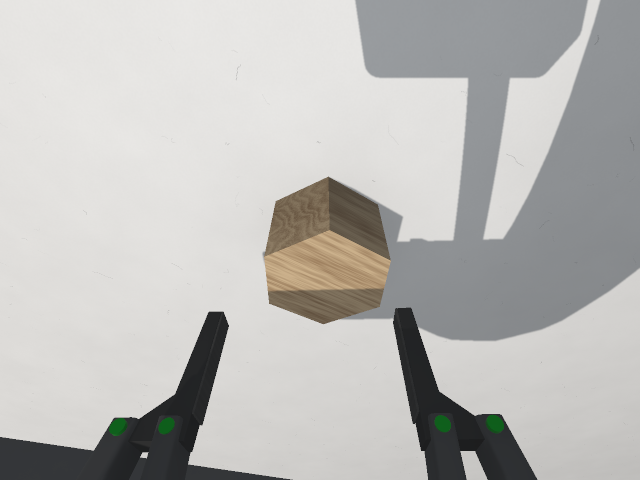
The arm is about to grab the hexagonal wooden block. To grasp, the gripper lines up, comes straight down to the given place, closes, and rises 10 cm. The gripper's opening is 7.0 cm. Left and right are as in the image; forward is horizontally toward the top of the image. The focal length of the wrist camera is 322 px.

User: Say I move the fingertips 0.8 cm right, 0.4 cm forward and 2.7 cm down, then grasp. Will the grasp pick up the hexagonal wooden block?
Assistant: Yes.

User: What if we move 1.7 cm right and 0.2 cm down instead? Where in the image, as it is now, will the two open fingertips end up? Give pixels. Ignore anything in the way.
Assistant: [267, 315] and [434, 312]

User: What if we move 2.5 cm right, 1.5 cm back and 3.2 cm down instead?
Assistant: [292, 285] and [427, 282]

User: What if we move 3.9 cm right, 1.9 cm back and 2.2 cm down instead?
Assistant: [320, 306] and [459, 303]

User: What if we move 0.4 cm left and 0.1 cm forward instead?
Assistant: [216, 317] and [384, 313]
